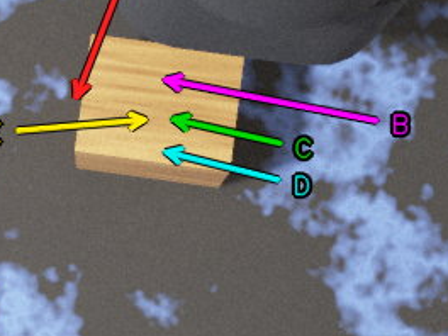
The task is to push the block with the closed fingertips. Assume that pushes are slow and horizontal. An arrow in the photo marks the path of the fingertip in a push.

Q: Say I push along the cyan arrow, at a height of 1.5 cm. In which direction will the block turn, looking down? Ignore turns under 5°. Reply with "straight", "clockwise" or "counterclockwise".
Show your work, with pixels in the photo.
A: The push goes from (277, 179) to (166, 152).
In the photo, it goes mostly left.
The center of mass is at (157, 113).
The push's line passes below the center of mass.
Pushing left, below the center of mass, turns it clockwise.
Answer: clockwise
